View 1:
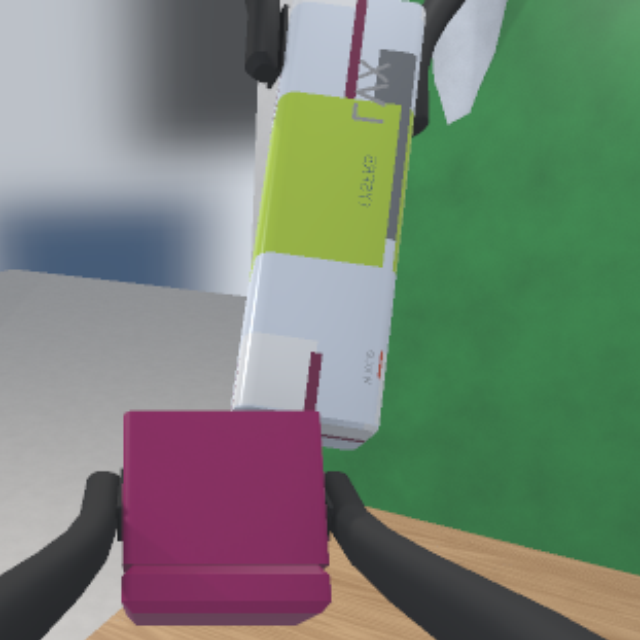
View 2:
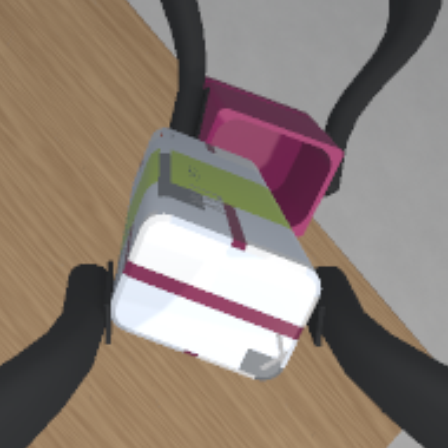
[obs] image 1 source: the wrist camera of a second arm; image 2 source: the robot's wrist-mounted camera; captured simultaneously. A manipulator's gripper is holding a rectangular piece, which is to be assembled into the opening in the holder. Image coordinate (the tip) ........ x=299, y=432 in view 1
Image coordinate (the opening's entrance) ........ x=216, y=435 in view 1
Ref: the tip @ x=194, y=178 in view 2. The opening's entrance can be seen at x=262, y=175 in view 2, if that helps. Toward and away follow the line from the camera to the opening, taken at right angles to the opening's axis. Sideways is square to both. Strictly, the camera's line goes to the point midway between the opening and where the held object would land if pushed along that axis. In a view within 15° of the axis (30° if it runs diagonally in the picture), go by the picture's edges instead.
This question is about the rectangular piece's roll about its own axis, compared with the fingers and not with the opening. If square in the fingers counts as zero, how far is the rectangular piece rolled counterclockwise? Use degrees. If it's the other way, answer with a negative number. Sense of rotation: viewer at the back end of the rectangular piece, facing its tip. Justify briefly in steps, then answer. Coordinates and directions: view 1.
Across its tip, its midline runs from x=234, y=422 to x=364, y=441
Square in the fingers, that would run from x=240, y=417 to x=354, y=446
So it's rolled about 21° clockwise
Answer: -21
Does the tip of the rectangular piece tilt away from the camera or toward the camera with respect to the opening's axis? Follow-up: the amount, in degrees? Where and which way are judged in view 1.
Away, 5 deg
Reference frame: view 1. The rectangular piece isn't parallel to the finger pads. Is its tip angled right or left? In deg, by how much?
Left, 2 deg
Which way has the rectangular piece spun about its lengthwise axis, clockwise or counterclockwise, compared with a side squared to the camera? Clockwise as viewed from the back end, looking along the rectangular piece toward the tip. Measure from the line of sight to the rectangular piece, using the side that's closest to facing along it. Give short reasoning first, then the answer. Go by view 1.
Across its tip, its midline runs from x=234, y=422 to x=364, y=441
Square to the camera, that would run from x=234, y=424 to x=366, y=439
So it's rolled about 8° counterclockwise
Answer: Counterclockwise
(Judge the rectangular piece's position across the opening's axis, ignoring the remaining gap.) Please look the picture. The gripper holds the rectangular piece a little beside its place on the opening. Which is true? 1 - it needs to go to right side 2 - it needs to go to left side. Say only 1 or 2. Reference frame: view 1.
2
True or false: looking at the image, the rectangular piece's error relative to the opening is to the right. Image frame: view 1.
True
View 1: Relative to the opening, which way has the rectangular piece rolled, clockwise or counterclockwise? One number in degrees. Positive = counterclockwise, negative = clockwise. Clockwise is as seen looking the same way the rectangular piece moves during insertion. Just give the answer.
0
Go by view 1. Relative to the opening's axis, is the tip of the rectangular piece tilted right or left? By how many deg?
Left, 10 deg
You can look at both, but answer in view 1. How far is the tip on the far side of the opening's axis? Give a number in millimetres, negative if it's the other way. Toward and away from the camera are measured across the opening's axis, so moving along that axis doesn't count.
9.3
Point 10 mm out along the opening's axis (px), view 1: x=215, y=392
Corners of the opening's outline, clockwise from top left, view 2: x=224, y=113, x=338, y=154, x=299, y=232, x=188, y=195
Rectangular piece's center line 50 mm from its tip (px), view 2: x=201, y=222
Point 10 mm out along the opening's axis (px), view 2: x=270, y=187
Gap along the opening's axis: 3.3 mm
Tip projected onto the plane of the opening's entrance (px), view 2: x=192, y=174
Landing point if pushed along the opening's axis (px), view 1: x=299, y=445
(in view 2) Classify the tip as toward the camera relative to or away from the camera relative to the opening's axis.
Toward
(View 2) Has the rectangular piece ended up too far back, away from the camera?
No
